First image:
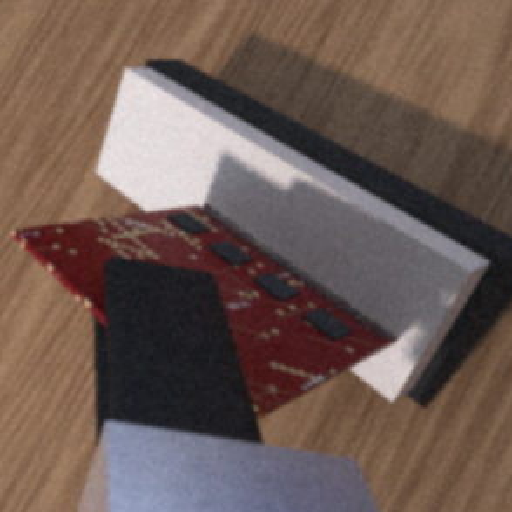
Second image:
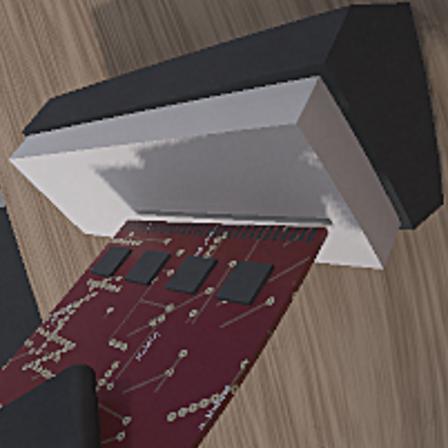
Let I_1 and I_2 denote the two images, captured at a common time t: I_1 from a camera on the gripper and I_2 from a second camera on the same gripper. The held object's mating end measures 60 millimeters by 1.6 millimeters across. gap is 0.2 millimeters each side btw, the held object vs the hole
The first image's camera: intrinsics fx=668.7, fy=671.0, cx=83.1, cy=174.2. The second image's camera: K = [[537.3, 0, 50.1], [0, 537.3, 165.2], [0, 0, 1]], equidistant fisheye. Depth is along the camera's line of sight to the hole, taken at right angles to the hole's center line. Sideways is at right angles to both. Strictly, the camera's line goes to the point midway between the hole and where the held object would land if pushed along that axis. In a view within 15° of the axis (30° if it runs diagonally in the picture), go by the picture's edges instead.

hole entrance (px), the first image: (288, 266)
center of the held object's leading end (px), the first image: (284, 267)
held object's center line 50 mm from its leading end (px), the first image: (156, 304)
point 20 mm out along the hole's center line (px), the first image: (240, 282)
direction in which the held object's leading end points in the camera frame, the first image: [0.72, -0.05, 0.69]
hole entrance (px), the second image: (215, 217)
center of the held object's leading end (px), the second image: (211, 224)
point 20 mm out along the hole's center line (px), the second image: (166, 293)
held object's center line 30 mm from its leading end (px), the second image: (129, 336)
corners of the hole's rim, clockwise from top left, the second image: (133, 210), (326, 219), (330, 226), (138, 215)
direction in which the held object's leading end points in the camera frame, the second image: [0.63, -0.68, 0.37]
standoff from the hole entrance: 2 mm
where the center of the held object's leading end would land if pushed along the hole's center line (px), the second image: (215, 217)
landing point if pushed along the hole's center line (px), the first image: (288, 266)
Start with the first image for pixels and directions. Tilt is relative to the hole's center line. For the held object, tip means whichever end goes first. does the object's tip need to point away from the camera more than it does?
no
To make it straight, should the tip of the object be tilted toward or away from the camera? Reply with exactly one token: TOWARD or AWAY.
TOWARD
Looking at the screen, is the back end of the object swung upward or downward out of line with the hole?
upward
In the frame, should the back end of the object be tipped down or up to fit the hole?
down
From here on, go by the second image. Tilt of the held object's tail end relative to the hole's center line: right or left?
left
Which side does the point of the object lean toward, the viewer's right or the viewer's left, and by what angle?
The viewer's right, 3°
